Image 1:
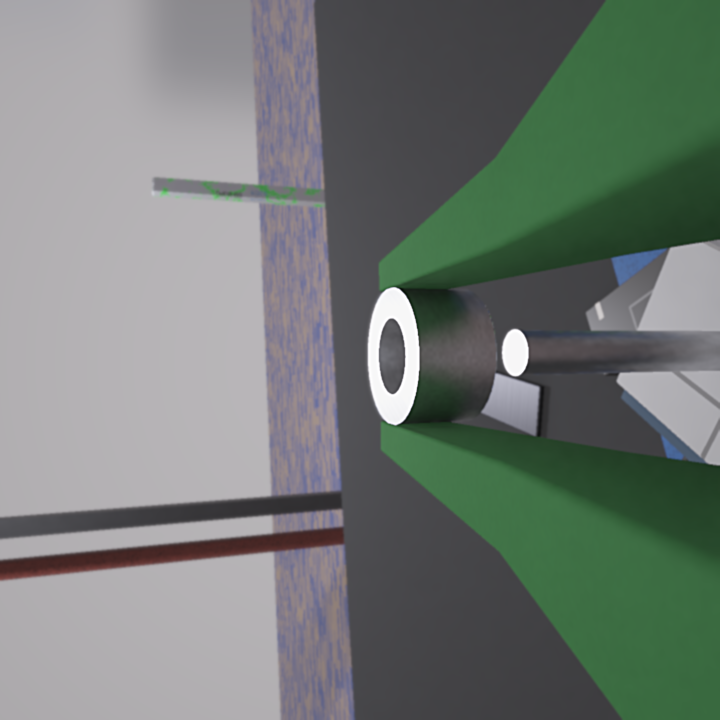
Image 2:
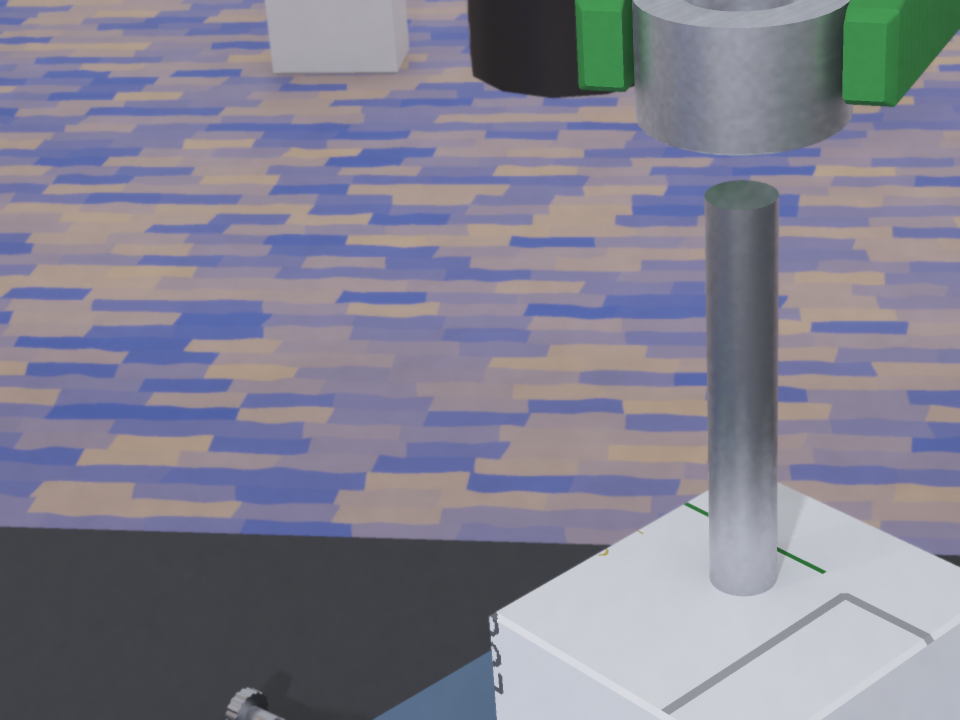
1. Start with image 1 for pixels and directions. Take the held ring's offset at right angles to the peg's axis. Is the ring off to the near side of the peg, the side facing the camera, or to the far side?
far
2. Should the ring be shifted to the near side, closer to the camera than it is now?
Yes
